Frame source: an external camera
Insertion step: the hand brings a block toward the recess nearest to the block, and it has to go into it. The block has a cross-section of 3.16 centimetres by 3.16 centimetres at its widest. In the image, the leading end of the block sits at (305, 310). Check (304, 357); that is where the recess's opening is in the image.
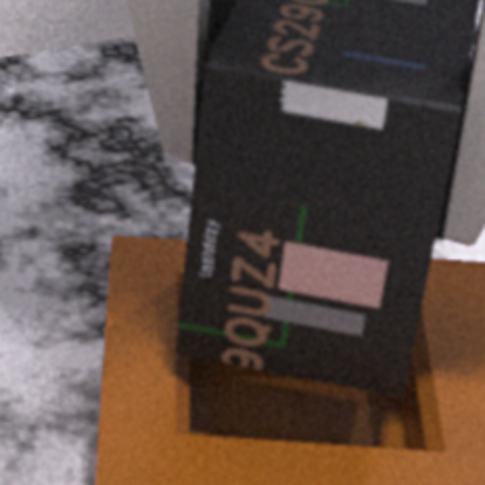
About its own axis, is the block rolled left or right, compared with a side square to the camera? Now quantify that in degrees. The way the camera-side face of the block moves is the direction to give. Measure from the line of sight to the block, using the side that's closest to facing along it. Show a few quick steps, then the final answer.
Across its bottom, its midline runs from (201, 289) to (410, 330)
Square to the camera, that would run from (200, 293) to (411, 326)
So it's rolled about 3° left
Answer: 3° left

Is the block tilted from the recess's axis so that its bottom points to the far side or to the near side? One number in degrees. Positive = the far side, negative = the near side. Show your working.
Bottom at (305, 310)
30 mm back along its center line: (333, 132)
If it were straight, that would be at (333, 132)
The difference has a component of 0.0 px to the far side
At about 3.9 px/mm, that's 0.0 / 3.9 = 0.0 mm
Its rear end leans asin(0.0 / 30) = 0° that way
Answer: 0

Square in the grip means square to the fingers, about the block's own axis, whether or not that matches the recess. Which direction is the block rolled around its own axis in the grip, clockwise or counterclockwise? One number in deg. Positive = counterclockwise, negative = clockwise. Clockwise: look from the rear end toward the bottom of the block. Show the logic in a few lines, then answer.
Across its bottom, its midline runs from (201, 289) to (410, 330)
Square in the fingers, that would run from (207, 279) to (406, 342)
So it's rolled about 11° counterclockwise
Answer: 11

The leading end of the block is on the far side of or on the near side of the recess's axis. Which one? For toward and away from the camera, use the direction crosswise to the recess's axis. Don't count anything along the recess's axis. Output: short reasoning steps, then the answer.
Bottom at (305, 310), recess at (304, 357)
Gap along the axis ≈ 4.6 mm
Pushed straight in, it lands at (301, 335)
Its miss has a component of 21.4 px to the far side
Scale that way ≈ 4.3 px/mm
Offset = 21.4 / 4.3 = 5.0 mm
Answer: far side

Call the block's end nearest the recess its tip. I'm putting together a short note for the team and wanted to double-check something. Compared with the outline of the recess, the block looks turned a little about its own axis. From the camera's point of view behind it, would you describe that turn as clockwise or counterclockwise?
Clockwise

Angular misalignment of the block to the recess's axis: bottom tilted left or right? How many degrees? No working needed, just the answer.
0°

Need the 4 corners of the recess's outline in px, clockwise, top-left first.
(190, 281), (406, 296), (429, 441), (190, 425)

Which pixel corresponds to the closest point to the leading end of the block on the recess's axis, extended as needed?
(308, 332)
